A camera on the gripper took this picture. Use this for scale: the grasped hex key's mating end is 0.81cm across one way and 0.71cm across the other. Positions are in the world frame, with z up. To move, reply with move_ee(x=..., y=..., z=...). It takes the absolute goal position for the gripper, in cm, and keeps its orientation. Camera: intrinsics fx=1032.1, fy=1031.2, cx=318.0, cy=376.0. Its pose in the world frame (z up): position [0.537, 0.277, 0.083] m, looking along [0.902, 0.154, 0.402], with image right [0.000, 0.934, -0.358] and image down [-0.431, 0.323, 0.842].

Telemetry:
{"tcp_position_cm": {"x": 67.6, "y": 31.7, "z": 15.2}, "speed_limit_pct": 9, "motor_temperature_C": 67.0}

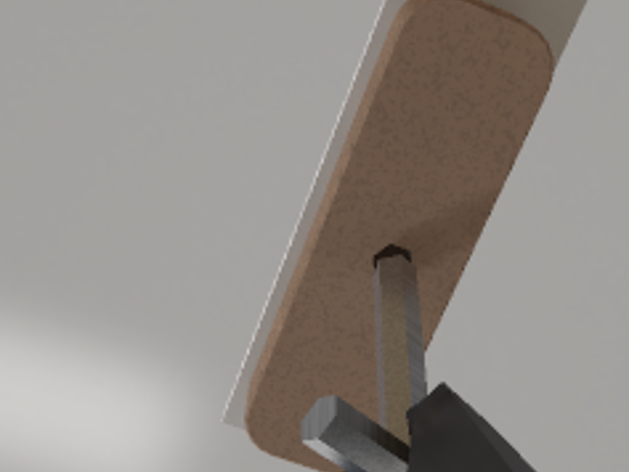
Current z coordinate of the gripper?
15.2
